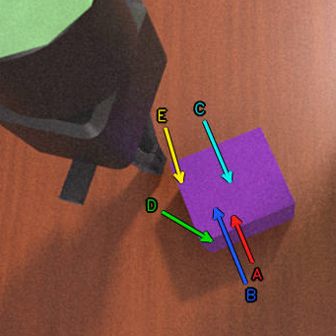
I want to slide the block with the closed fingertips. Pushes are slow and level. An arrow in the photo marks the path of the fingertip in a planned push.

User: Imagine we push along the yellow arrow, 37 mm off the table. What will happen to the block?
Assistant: It slides, and turns counterclockwise by about 25° (seen from above).
